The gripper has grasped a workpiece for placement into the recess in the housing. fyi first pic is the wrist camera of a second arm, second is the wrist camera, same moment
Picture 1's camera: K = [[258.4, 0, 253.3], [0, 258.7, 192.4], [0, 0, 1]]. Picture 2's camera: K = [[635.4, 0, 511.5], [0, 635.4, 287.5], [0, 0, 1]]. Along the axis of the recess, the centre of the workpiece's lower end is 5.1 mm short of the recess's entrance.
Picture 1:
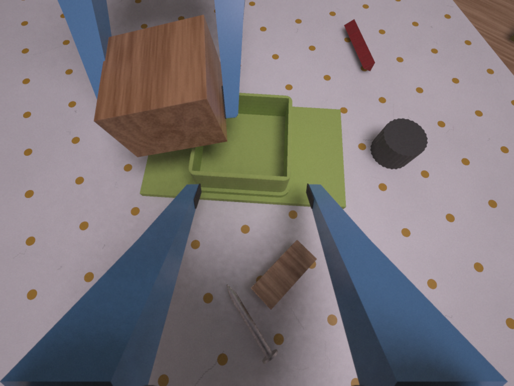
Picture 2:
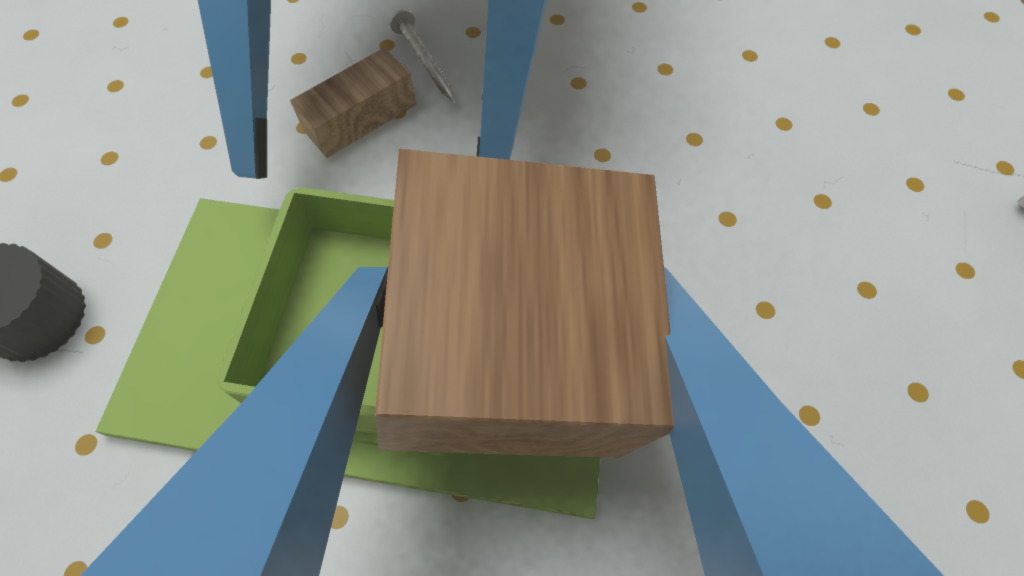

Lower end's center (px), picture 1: (182, 111)
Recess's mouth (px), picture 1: (243, 132)
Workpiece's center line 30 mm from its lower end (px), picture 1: (153, 68)
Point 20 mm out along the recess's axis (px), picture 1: (241, 109)
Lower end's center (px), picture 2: (503, 339)
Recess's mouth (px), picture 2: (364, 295)
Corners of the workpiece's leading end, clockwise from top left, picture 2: (397, 231), (604, 248), (617, 458), (378, 450)
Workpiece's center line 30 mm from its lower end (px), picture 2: (530, 284)
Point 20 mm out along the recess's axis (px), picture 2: (344, 254)
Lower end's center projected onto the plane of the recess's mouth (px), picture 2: (503, 348)
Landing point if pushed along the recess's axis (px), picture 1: (184, 117)
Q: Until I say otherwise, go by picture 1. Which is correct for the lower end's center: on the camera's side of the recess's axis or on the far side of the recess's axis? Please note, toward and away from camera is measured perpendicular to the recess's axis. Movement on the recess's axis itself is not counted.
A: Far side
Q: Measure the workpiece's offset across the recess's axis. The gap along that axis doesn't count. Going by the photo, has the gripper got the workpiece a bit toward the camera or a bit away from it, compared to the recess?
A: A bit away from the camera, 17.5 mm.
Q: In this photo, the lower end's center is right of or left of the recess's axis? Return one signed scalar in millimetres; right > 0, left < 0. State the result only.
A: -29.9
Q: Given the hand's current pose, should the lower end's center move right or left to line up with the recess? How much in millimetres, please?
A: Right, 29.9 mm
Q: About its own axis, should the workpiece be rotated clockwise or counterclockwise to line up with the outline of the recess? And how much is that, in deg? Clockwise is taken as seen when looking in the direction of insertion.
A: Clockwise, 9.3 degrees
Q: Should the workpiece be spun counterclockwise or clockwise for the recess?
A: Clockwise
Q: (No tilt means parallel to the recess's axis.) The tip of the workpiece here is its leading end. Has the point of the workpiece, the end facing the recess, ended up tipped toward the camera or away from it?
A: Toward the camera
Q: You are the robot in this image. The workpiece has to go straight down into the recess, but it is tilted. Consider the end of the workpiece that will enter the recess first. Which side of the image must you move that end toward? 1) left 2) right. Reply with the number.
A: 1
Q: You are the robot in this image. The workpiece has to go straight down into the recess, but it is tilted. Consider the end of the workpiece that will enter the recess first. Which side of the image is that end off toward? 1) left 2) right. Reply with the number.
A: 2
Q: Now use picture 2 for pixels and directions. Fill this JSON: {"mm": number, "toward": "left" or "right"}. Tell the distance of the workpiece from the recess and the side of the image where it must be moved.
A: {"mm": 26.7, "toward": "left"}
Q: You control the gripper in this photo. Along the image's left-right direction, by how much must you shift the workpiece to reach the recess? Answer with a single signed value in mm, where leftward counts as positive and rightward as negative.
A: +26.7 mm
